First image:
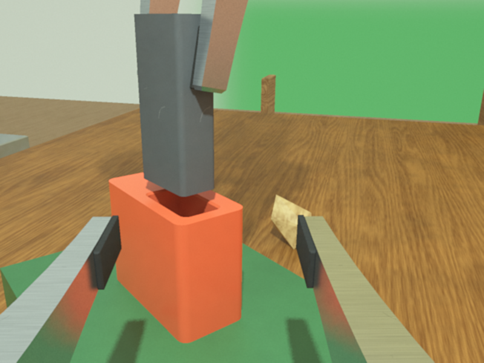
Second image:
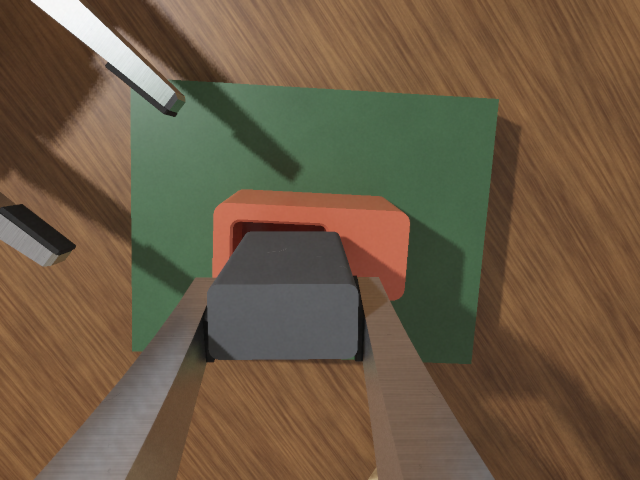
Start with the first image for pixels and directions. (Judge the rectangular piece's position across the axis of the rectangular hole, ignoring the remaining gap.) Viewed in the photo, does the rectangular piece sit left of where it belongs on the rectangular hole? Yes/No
Yes

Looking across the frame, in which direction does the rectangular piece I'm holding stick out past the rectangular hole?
To the left.

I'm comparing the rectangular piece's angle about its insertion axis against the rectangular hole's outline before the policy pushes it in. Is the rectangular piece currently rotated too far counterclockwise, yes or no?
Yes.

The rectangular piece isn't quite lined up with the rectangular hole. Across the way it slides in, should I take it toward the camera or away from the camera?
toward

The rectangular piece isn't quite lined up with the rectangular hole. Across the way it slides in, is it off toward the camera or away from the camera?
away
